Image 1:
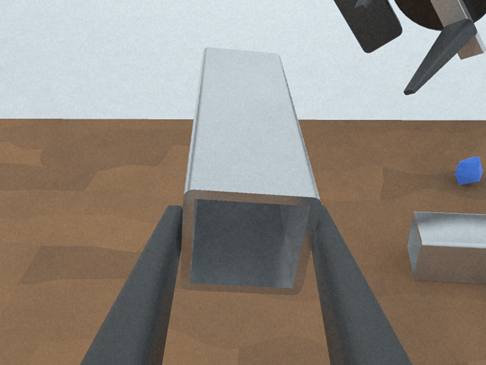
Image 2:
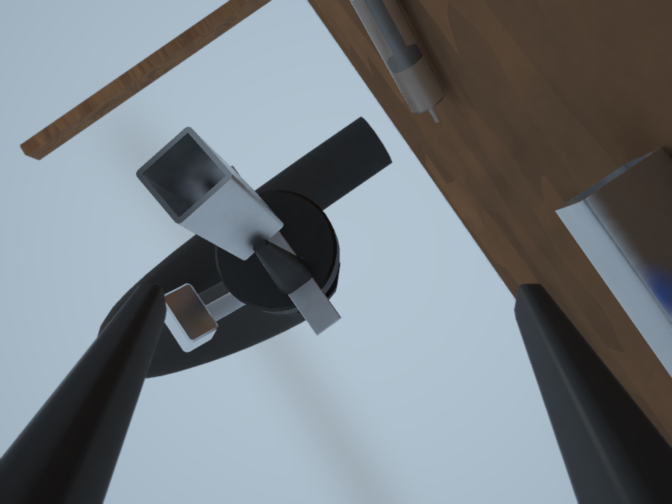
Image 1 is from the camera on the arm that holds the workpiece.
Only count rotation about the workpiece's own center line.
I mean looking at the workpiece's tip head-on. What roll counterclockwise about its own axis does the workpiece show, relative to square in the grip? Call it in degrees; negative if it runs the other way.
6
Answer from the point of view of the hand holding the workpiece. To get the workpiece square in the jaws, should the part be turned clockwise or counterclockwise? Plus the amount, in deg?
counterclockwise, 6°
